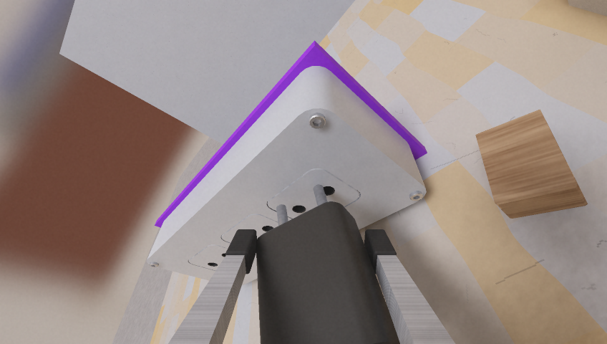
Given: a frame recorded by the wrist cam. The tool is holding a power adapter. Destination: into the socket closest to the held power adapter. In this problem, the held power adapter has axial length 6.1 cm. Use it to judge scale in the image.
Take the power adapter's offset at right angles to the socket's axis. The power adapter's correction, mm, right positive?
6 mm

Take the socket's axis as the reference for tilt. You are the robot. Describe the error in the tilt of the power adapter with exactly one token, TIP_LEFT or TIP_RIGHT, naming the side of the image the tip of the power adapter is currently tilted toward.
TIP_LEFT

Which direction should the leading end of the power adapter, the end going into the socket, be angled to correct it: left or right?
right

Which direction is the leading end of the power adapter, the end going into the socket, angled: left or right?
left

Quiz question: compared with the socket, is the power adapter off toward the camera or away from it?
Toward it

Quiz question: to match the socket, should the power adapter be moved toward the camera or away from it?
Away from it

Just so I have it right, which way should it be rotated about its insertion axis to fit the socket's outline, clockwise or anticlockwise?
Anticlockwise

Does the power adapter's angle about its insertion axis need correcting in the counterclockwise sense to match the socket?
Yes.

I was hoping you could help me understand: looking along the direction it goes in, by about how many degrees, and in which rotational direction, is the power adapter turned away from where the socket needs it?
18° clockwise

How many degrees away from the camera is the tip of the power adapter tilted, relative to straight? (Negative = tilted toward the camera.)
3°

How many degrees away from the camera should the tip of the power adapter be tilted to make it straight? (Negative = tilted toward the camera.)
-3°

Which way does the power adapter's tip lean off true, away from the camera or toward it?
Away

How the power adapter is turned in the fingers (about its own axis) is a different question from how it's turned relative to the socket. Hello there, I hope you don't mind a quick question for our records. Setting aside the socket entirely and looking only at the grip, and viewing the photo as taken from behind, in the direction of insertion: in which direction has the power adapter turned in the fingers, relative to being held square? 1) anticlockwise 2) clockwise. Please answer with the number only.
1

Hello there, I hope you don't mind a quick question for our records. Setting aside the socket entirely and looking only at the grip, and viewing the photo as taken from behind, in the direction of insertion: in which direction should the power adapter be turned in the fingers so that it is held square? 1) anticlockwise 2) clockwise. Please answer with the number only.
2

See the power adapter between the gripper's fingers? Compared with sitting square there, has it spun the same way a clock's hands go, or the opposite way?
It has spun the opposite way to a clock's hands, by 30°.
